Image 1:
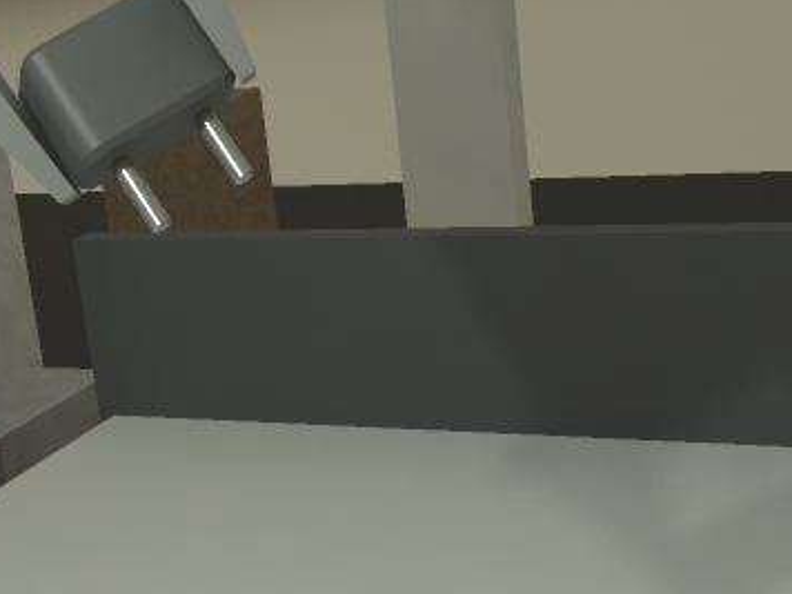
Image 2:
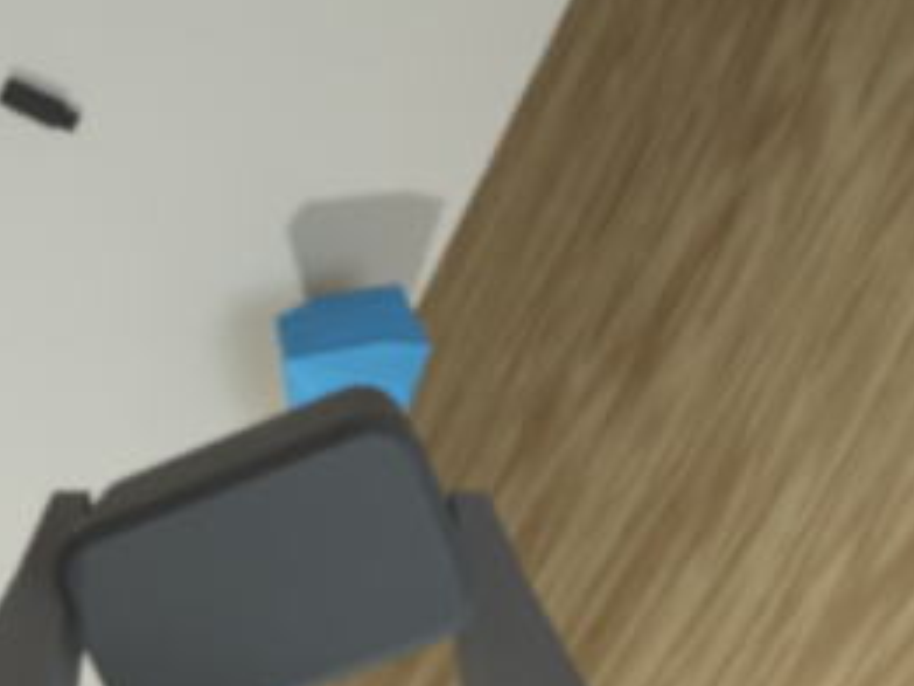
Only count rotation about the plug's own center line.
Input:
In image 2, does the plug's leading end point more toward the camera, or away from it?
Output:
away
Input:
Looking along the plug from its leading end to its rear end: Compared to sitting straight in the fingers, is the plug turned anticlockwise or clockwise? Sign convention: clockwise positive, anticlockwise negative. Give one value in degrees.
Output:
23
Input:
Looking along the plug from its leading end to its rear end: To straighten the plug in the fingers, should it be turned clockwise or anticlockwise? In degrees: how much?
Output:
23° anticlockwise
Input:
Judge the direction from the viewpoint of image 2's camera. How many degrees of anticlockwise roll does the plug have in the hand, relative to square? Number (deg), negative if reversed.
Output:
23
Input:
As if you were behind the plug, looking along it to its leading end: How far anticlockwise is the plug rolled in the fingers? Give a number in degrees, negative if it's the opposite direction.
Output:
23
